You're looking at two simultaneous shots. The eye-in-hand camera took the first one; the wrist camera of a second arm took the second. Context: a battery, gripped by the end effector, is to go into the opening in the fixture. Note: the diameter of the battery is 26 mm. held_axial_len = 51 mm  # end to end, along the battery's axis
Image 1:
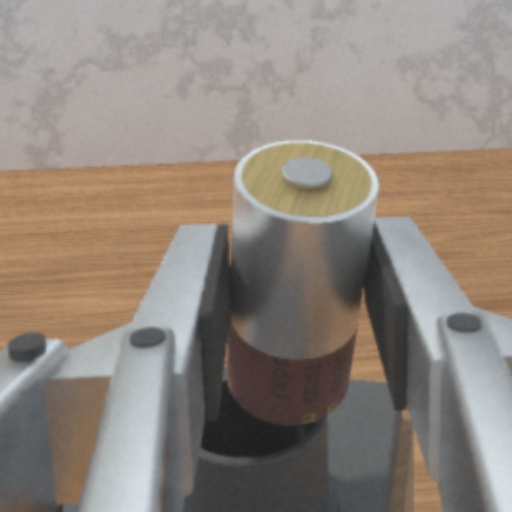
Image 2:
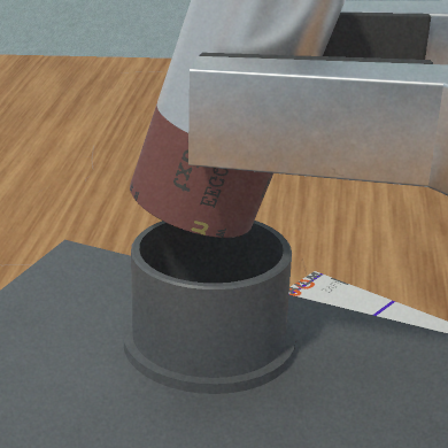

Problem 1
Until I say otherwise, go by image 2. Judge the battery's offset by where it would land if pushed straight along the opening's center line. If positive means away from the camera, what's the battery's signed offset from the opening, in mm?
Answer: +9 mm
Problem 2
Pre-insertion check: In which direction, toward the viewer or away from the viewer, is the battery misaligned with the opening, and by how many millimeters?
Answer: Away from the viewer, 9 mm
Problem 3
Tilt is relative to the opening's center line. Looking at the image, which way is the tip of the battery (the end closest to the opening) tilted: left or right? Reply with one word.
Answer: left
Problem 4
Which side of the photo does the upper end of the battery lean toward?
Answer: The right.
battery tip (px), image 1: [288, 374]
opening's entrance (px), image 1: [251, 412]
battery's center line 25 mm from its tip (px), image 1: [296, 283]
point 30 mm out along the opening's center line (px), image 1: [245, 275]
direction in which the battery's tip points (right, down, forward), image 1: [-0.09, 0.87, 0.48]
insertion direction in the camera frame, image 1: [0.02, 0.98, 0.20]
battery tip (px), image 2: [190, 205]
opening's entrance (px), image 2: [210, 247]
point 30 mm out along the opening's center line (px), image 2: [214, 102]
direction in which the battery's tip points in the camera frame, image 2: [-0.25, 0.83, 0.49]
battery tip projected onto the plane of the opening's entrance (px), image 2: [189, 227]
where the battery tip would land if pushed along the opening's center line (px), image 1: [289, 394]
